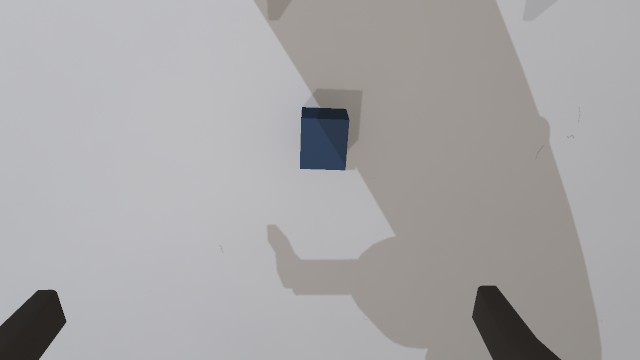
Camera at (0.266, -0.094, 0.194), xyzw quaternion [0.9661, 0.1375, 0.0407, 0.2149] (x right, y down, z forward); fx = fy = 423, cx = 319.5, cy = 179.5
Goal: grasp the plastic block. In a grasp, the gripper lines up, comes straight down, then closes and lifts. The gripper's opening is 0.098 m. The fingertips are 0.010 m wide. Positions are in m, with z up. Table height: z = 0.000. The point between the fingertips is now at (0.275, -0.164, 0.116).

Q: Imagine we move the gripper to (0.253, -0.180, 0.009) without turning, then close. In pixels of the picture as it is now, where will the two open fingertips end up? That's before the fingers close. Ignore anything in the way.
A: (131, 166) and (338, 165)

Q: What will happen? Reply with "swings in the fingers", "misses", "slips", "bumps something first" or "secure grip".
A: bumps something first
